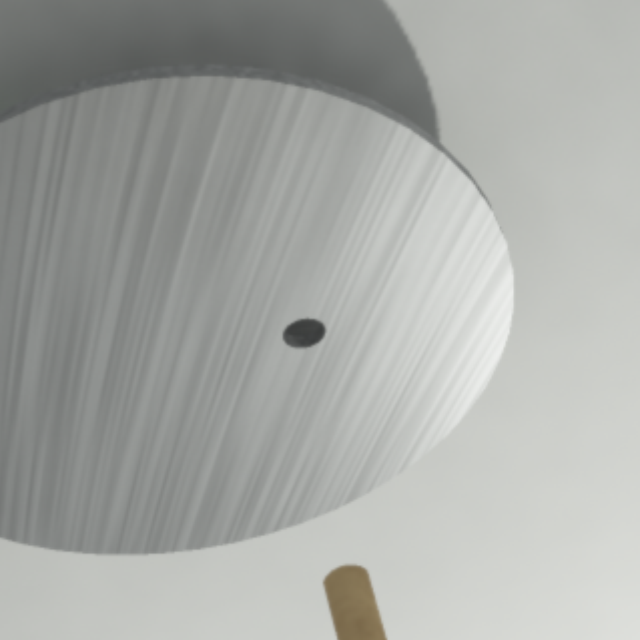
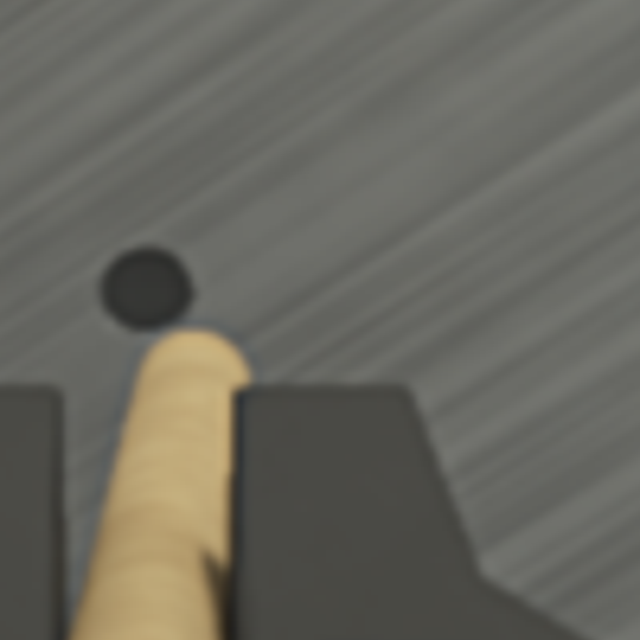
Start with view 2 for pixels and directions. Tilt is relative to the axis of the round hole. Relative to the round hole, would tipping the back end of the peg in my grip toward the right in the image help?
Yes
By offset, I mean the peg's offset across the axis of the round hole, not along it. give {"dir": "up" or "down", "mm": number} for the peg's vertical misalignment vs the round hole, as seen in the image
{"dir": "up", "mm": 2.0}
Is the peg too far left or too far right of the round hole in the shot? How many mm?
Right, 2.7 mm
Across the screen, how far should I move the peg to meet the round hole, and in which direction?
2.7 mm to the left
